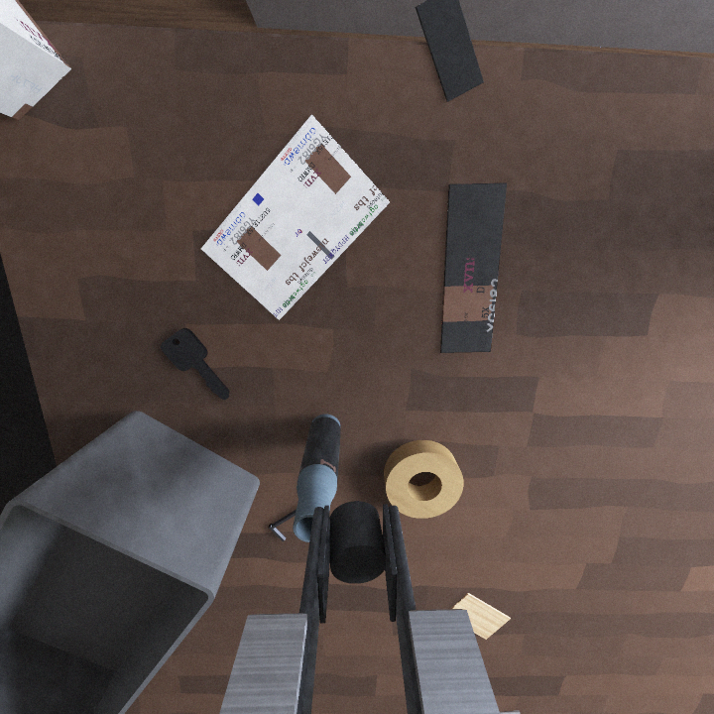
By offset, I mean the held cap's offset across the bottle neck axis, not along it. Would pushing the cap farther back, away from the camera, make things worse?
No
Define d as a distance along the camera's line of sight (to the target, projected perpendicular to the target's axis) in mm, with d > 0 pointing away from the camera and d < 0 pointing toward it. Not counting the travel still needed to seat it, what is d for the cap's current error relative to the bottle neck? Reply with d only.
-13.5
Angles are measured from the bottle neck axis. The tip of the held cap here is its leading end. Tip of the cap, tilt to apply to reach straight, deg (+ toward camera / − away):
-6.3°
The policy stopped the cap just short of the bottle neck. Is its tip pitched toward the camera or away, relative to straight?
Its tip is pitched toward the camera.
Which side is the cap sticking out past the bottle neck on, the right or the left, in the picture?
right
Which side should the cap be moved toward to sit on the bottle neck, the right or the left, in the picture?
left
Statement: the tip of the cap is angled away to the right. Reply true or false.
false
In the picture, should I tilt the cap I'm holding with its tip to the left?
No
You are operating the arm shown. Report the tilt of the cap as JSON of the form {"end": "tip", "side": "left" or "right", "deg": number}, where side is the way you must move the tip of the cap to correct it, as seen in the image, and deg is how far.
{"end": "tip", "side": "right", "deg": 5.1}
